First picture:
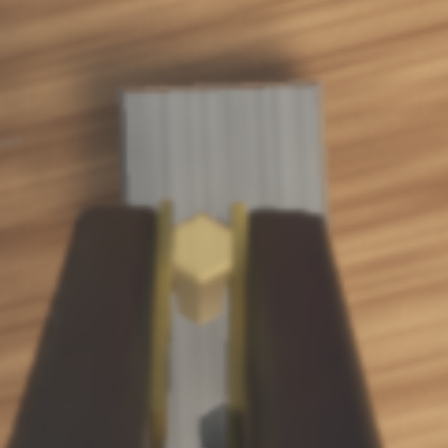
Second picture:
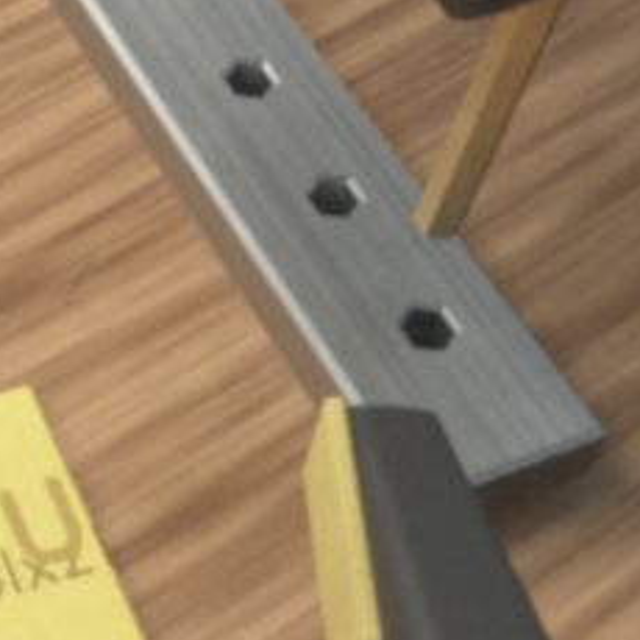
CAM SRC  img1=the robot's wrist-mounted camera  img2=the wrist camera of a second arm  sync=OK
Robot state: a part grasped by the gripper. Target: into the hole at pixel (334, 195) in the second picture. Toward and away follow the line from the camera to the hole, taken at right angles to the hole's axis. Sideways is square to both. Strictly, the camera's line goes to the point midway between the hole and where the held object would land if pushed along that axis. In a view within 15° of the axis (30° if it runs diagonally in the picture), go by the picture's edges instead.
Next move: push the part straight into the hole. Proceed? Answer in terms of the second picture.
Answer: Not yet. Swing the part's back end 2 degrees to the left and 3 degrees further from the camera, pivoting on its tip. Turn it 4 degrees anticlockwise, as seen from its back end. Shift the part 10.0 mm to the left and 7.2 mm further from the camera. Then guide it straight in.
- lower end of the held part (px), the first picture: (199, 301)
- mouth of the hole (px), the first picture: (224, 431)
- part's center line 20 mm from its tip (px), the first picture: (200, 282)
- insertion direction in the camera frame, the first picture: [0.01, 0.19, 0.98]
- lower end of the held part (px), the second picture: (436, 223)
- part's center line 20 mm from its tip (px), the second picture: (495, 91)
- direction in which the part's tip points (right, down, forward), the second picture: [-0.03, 0.60, 0.80]
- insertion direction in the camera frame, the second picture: [-0.02, 0.65, 0.76]
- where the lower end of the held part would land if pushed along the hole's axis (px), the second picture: (415, 280)
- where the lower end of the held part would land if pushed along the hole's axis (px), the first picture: (200, 302)
